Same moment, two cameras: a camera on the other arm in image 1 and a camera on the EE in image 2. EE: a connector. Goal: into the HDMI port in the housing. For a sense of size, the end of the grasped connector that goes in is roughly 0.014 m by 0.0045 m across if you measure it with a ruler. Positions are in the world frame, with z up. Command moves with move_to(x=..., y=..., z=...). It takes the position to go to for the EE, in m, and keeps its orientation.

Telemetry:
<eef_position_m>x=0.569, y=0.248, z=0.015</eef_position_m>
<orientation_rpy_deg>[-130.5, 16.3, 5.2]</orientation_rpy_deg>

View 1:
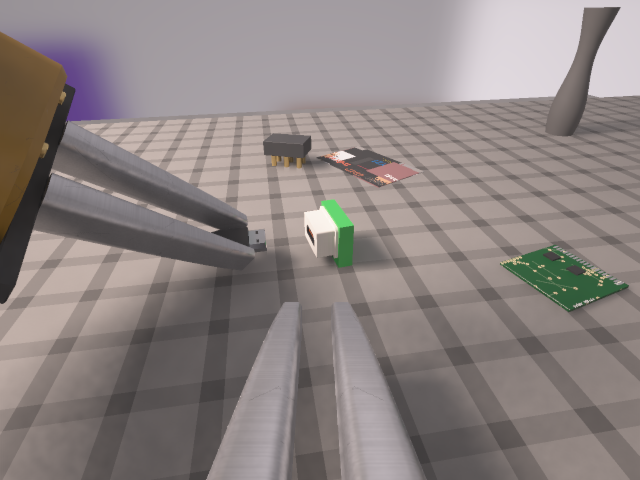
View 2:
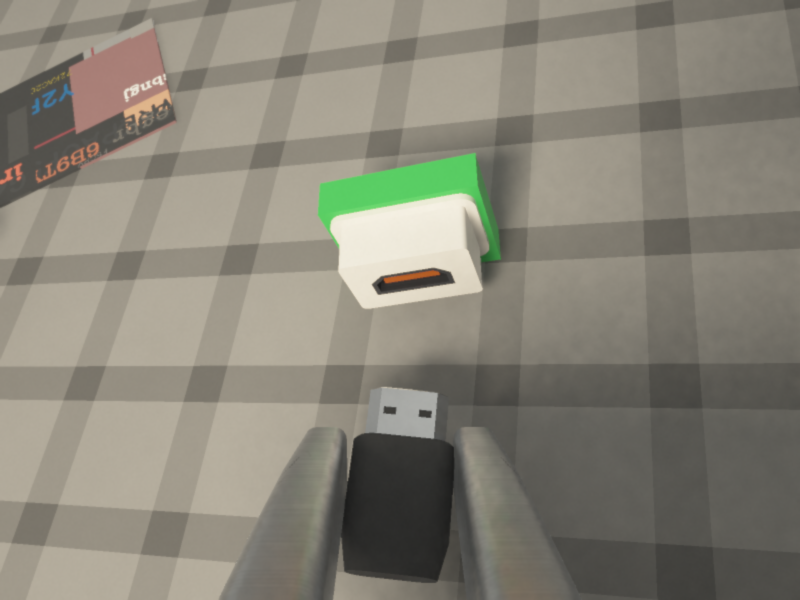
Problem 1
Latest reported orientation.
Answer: [-130.5, 16.3, 5.2]
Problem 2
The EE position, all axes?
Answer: x=0.569, y=0.248, z=0.015
